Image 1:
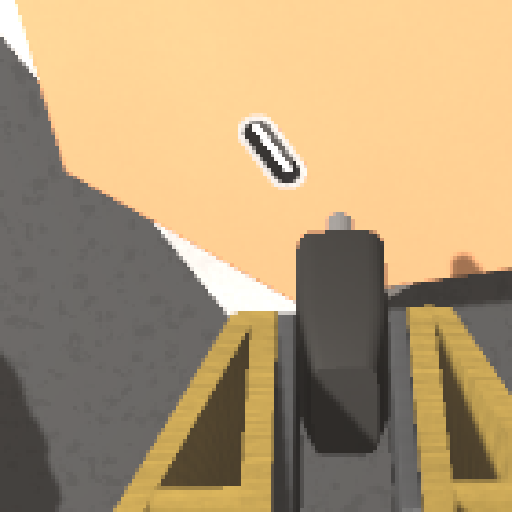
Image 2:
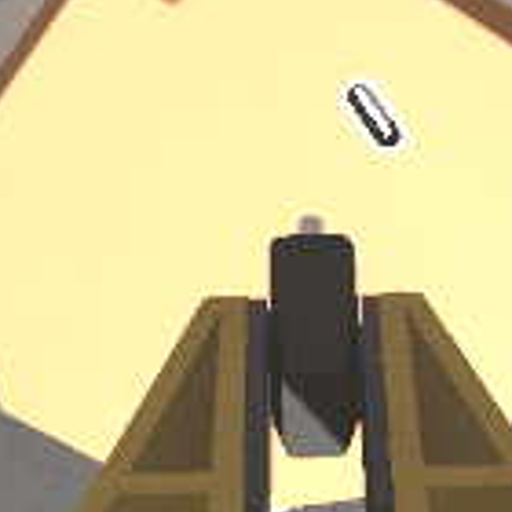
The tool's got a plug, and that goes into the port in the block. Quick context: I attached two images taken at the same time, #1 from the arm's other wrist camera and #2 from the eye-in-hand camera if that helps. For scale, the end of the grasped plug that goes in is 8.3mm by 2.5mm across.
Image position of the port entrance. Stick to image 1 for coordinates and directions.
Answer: [272, 152]
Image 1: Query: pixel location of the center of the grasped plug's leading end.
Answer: [340, 247]
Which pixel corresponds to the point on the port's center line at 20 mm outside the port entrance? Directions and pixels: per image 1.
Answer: [269, 251]
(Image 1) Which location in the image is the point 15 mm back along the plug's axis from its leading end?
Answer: [342, 335]
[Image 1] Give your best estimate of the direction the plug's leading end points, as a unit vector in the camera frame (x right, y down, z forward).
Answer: [0.00, -0.55, 0.83]
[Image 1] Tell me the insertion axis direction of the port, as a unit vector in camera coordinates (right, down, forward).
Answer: [0.00, -0.55, 0.83]
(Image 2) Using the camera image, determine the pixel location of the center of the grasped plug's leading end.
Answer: [311, 249]
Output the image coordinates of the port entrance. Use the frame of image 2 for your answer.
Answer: [374, 116]
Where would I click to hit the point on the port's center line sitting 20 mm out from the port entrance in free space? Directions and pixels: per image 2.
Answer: [382, 214]
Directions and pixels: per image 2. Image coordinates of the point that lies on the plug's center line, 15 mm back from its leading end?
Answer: [313, 338]
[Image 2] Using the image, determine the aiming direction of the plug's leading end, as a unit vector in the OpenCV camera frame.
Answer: [0.00, -0.55, 0.83]
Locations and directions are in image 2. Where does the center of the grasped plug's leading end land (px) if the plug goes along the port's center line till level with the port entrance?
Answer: [308, 134]
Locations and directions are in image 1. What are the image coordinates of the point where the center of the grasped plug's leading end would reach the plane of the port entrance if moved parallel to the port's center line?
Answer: [337, 133]
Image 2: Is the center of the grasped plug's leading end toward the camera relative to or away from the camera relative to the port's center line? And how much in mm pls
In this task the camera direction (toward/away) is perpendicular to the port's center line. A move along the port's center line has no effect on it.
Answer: 1.8 mm away
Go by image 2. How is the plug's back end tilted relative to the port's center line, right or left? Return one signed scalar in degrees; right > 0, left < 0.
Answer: 0
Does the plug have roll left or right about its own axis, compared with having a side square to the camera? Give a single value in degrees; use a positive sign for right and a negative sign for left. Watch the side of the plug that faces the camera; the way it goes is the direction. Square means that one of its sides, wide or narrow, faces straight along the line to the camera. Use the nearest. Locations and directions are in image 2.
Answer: 0
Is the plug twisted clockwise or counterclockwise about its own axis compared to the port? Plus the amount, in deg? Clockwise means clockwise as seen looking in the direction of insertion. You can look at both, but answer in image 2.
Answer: 31 deg clockwise
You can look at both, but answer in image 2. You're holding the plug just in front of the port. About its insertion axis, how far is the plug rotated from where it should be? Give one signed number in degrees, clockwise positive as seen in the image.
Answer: +31°
